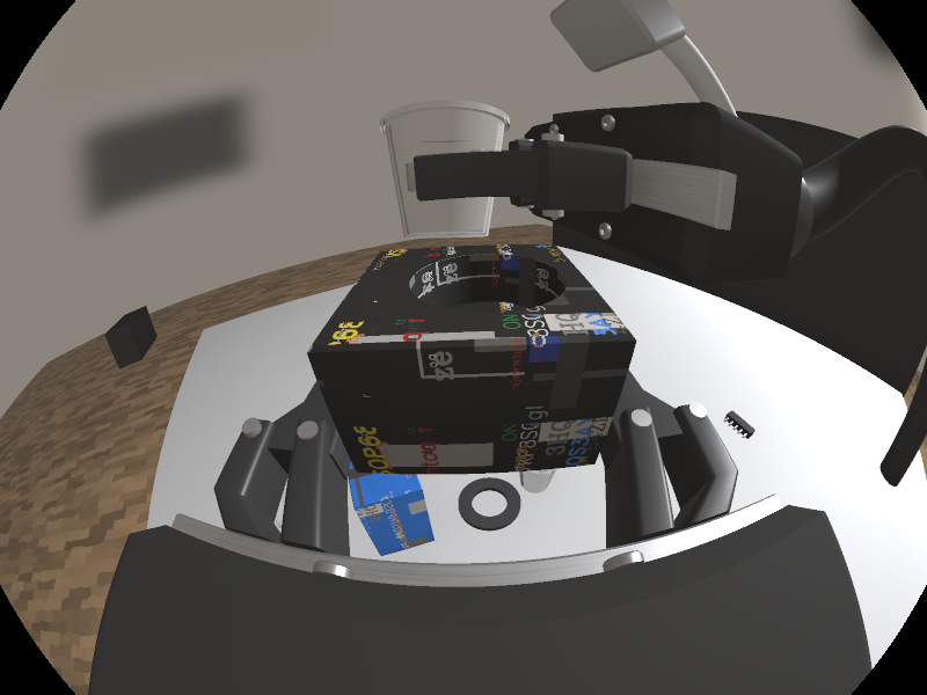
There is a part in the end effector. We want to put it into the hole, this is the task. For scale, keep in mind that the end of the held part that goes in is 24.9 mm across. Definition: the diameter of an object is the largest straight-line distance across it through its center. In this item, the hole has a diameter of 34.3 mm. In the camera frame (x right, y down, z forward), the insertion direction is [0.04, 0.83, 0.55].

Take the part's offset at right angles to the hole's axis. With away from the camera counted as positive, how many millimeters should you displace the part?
-28.7 mm
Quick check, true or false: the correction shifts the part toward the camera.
True
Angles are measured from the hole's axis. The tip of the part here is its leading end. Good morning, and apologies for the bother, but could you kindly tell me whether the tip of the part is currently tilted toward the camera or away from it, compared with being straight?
Toward
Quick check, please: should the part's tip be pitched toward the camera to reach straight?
No
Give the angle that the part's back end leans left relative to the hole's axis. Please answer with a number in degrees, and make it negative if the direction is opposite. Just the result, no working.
-2
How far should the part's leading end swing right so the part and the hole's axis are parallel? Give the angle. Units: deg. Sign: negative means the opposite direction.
2
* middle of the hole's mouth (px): [487, 276]
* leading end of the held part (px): [446, 236]
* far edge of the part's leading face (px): [447, 234]
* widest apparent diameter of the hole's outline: 157 px
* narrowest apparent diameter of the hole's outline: 58 px
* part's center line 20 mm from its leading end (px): [445, 170]
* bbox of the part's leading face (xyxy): [404, 234, 487, 238]
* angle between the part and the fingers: 85°
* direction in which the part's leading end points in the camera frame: [0.01, 0.93, 0.38]
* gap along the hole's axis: 2.6 mm
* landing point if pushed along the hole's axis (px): [446, 244]
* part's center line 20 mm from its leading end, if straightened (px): [441, 169]
